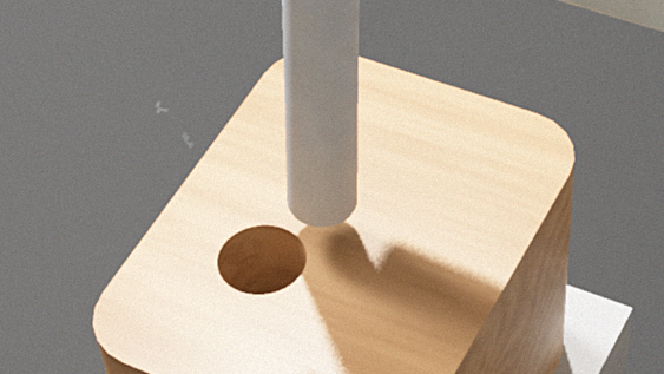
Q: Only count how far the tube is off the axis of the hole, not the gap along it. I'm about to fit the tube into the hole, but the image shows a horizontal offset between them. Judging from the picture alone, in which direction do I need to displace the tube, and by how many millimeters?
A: Left, 9.2 mm.
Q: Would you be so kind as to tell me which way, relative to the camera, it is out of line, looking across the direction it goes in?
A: Away from the camera
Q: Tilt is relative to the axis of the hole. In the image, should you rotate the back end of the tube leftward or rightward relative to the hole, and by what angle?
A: Leftward, 5°
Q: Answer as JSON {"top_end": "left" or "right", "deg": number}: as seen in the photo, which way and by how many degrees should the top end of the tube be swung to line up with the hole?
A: {"top_end": "left", "deg": 5}
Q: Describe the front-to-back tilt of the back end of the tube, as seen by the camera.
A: Leaning away from the camera
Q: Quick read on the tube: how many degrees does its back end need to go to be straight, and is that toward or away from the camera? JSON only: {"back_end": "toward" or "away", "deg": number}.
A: {"back_end": "toward", "deg": 10}
